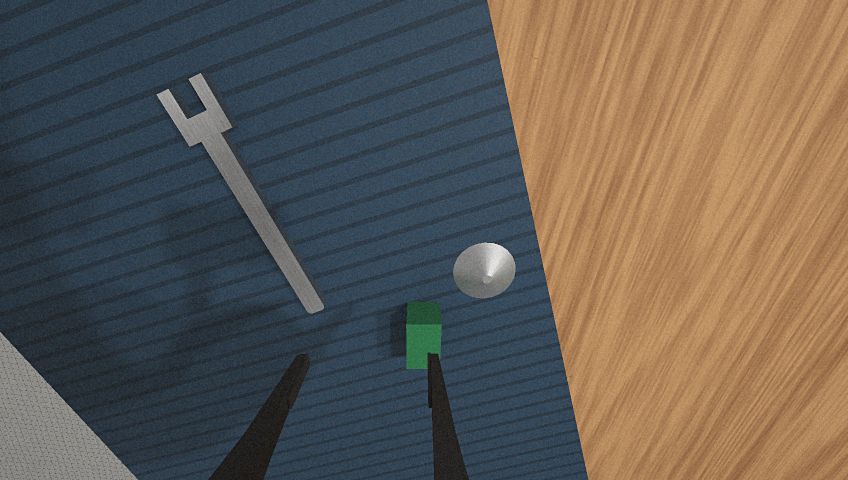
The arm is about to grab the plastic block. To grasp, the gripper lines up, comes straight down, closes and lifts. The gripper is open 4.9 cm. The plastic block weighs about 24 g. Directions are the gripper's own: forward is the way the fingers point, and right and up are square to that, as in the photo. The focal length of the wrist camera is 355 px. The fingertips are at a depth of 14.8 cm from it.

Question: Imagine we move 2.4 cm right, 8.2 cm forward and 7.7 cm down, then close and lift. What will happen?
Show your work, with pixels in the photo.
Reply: Open fingertips: (390, 365) and (459, 364)
Their height above the table: 3.2 cm
Way in: clear.
Between the pads: nothing. They close 0.3 cm short of it.
Answer: The fingers miss it, and close on air.

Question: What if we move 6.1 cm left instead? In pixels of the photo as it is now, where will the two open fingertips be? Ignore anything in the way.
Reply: (162, 359) and (280, 358)

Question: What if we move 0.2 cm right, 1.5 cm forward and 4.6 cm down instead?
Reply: (334, 411) and (431, 410)
